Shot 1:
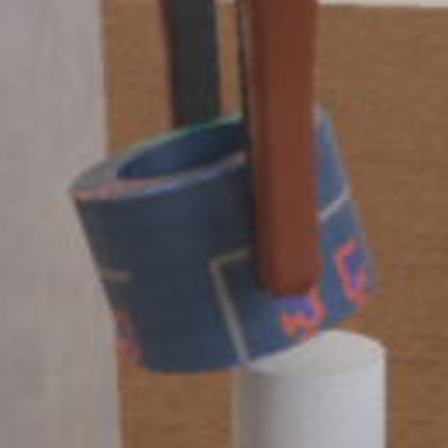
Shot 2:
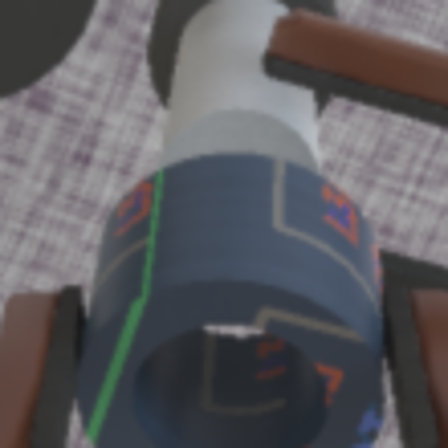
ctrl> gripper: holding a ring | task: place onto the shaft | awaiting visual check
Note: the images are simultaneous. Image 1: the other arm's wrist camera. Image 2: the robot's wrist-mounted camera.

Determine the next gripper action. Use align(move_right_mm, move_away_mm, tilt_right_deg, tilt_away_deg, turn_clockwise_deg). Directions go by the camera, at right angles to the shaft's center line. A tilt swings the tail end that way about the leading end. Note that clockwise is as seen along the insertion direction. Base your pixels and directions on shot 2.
align(-0.3, -6.3, 1, -17, 0)
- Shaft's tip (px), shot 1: [308, 351]
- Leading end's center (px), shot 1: [251, 315]
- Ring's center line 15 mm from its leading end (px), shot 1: [208, 183]
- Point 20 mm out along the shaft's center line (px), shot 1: [308, 167]
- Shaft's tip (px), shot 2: [238, 188]
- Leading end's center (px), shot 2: [238, 266]
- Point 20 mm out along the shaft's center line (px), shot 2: [234, 265]
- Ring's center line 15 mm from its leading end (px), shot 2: [231, 372]
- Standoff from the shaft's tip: 5 mm
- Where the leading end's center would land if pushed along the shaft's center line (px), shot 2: [238, 248]
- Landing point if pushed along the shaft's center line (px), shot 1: [251, 357]

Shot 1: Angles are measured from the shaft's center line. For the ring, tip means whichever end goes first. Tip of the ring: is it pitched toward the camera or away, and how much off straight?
Away, 3°

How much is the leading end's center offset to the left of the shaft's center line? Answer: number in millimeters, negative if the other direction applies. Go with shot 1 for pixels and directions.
+6

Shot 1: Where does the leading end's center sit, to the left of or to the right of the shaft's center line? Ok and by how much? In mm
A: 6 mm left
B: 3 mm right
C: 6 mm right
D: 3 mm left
A
